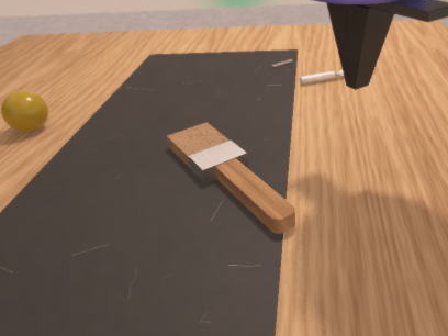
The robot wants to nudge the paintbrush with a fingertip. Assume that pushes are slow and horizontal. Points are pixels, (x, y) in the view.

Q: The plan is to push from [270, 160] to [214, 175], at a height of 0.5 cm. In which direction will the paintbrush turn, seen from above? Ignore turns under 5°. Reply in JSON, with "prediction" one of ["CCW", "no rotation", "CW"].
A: {"prediction": "CW"}
